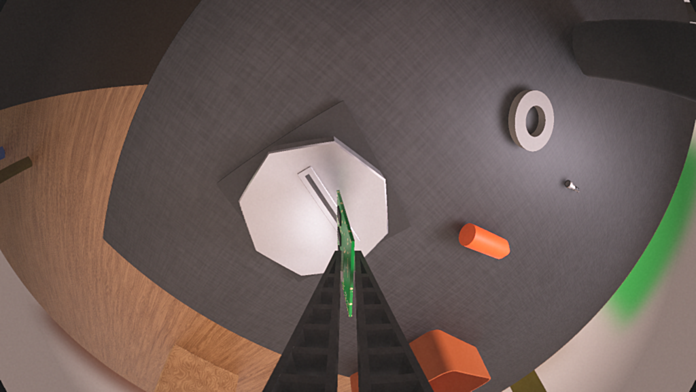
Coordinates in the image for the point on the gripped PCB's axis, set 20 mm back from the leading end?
(343, 249)

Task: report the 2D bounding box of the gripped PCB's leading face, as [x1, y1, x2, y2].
[336, 191, 339, 260]

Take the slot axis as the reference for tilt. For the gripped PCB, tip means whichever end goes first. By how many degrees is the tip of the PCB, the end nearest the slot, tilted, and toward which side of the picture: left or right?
5° to the left

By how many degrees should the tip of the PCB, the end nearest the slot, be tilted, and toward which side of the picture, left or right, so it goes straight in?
5° to the right

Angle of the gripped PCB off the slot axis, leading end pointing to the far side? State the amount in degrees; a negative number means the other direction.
-5

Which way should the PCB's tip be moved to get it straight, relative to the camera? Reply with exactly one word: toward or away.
away

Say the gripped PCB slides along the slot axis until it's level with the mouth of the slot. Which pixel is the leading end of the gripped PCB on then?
(337, 221)

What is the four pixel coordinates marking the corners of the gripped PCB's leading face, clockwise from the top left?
(336, 191), (339, 191), (339, 260), (337, 260)

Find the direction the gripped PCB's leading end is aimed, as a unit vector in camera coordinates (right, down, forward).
[-0.17, -0.47, 0.87]

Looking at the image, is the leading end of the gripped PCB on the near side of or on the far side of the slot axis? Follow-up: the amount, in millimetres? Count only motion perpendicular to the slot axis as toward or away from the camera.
8.5 mm to the far side

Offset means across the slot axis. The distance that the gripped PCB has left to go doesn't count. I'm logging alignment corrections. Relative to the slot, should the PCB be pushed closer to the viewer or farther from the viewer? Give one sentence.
It should be pushed closer to the viewer.

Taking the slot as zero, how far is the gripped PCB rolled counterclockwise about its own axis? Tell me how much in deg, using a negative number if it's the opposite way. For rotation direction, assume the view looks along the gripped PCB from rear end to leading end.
-30

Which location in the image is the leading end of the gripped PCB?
(338, 229)

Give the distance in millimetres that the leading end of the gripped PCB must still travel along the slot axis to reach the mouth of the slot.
10.3 mm

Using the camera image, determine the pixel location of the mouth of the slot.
(330, 210)
